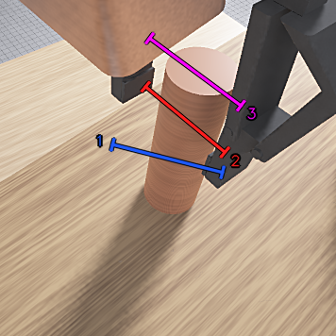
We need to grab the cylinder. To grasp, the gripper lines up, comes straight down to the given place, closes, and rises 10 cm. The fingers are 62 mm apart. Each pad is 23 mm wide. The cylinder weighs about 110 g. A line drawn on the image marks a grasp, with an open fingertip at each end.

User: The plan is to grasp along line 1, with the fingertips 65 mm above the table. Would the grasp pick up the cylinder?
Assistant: No.
